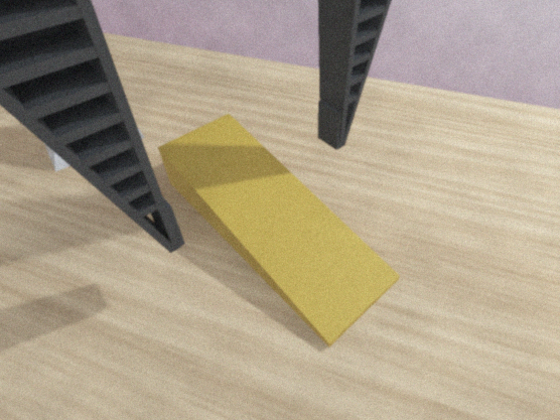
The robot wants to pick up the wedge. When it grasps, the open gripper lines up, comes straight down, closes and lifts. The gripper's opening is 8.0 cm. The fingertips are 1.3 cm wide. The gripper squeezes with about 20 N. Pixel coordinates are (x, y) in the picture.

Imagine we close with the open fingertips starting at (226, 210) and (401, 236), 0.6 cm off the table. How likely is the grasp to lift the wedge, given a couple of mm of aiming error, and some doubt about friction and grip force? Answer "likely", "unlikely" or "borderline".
unlikely
